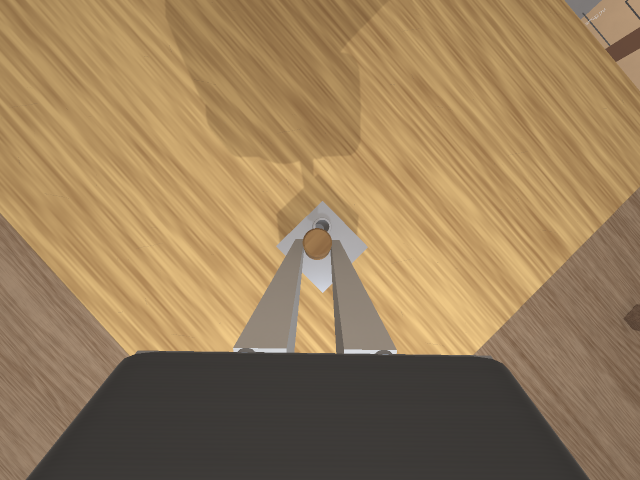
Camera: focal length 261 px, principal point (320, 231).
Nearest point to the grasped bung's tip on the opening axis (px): (326, 223)
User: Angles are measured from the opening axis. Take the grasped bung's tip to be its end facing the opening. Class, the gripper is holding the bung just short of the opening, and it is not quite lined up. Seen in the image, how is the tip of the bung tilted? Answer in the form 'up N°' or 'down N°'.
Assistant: down 10°
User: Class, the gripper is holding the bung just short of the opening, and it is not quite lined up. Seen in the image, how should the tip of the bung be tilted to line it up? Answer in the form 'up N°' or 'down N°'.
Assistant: up 10°
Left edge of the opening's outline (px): (315, 226)
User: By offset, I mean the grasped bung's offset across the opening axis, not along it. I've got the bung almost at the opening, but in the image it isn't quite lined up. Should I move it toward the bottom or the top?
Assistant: top
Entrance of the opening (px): (322, 226)
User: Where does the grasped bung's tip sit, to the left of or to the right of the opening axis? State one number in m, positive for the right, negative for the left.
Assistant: -0.0068
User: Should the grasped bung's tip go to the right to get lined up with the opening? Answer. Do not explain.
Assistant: Yes
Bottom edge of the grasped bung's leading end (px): (317, 260)
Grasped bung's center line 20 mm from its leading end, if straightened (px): (319, 254)
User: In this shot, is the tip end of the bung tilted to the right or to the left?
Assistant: It's tilted to the right.
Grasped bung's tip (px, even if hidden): (317, 253)
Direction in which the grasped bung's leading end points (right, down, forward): [-0.01, 0.21, 0.98]
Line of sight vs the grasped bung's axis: 8 degrees
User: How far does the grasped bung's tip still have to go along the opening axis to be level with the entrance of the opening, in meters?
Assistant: Unclear when looking along the axis: probably 0.0270 to 0.0500 m. A side view would help.
